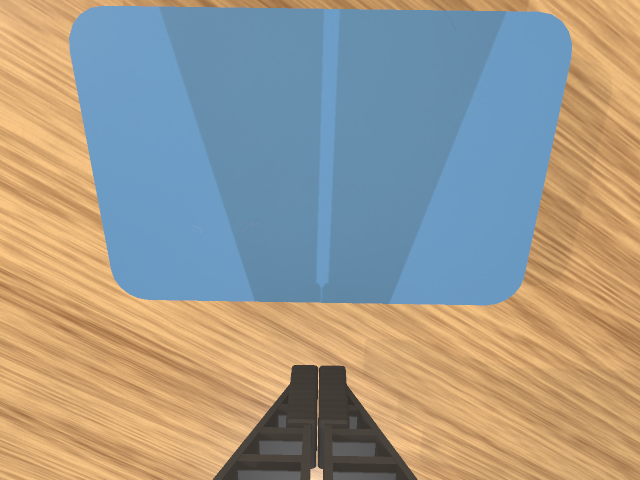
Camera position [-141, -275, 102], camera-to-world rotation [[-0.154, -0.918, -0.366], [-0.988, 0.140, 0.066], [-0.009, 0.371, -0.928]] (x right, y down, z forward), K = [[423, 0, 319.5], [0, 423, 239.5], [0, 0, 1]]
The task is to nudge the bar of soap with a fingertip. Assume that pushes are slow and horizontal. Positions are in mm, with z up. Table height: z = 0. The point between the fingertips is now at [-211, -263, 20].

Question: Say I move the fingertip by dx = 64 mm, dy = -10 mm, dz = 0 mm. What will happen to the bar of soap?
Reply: It slides along with almost no turn.

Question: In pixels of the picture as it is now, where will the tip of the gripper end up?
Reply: [319, 109]

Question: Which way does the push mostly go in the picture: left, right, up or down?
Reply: up
